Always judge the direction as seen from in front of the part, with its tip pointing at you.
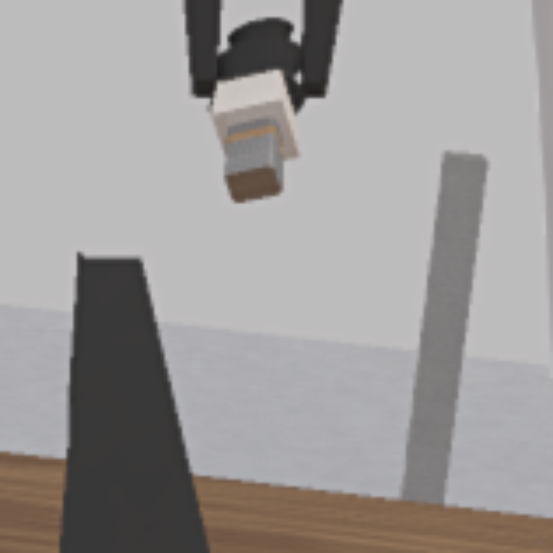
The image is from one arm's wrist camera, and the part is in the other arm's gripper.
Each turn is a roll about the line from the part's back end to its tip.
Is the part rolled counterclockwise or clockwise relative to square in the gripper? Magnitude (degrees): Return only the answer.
16° counterclockwise

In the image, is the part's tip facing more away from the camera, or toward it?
toward
